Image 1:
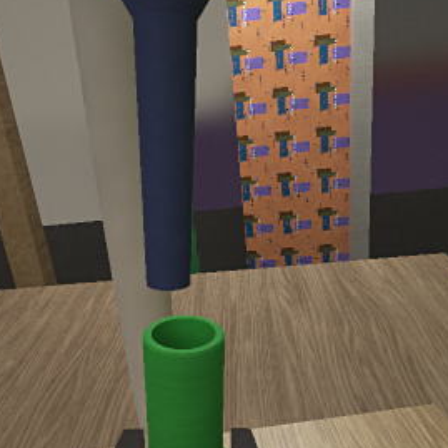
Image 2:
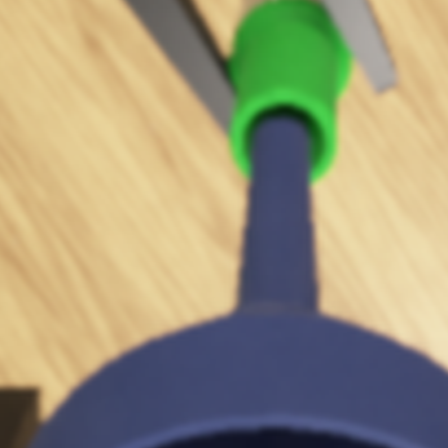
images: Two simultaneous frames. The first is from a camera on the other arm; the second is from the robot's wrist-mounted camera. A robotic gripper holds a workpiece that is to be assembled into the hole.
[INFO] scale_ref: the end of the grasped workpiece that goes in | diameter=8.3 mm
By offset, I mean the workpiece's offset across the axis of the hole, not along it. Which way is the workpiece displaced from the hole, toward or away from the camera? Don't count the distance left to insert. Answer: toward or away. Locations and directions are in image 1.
toward

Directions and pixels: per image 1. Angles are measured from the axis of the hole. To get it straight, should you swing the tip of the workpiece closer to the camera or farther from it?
farther

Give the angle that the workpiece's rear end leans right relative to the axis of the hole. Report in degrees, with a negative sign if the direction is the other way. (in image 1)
1
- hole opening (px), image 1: (183, 332)
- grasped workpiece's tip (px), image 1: (168, 283)
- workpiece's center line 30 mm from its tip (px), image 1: (165, 67)
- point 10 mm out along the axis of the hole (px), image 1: (182, 277)
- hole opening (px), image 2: (283, 142)
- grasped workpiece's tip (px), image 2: (280, 144)
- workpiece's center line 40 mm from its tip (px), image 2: (276, 370)
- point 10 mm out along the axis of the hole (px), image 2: (280, 177)
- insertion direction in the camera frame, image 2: [0.02, -0.26, 0.97]
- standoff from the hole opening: 11 mm
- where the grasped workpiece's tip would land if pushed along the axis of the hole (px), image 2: (284, 109)
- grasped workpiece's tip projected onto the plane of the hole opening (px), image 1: (170, 344)
